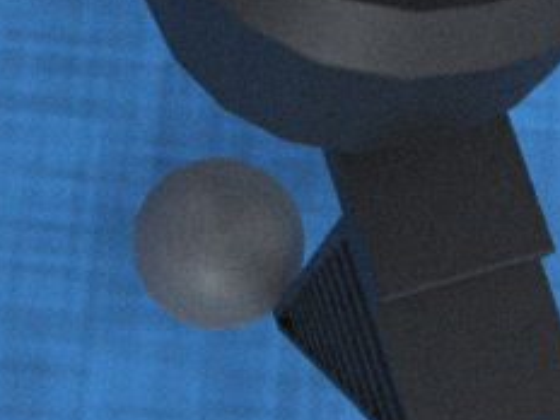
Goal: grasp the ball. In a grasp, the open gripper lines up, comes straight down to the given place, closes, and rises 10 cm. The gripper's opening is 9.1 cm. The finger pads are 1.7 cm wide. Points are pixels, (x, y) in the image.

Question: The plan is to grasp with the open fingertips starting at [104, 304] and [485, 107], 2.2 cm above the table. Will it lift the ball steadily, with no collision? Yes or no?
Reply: Yes
